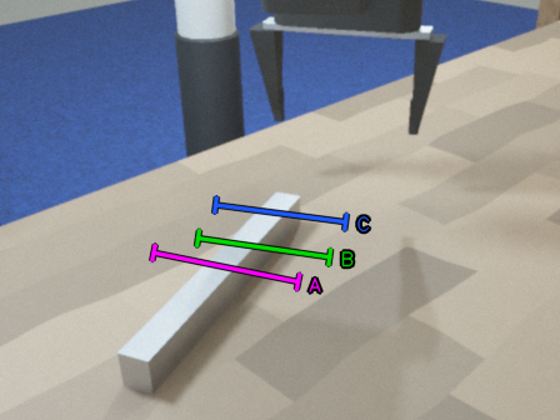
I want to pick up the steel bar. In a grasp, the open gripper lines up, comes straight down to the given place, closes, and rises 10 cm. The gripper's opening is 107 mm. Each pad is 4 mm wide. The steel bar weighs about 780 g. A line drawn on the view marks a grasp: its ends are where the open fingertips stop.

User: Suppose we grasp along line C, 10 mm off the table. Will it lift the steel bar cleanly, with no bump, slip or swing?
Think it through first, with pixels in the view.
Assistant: Open fingertips: [215, 204] and [345, 222]
Way in: clear.
The fingers overlap it by 14 mm from their tips.
Width at the pads: 20 mm
Once gripped, the pads press on it about 5° from head-on.
Weight: about 780 g
Center of mass: [225, 276], 99 mm horizontally from the middle of where it's gripped
That's more twist than the pads can resist.
Answer: No.
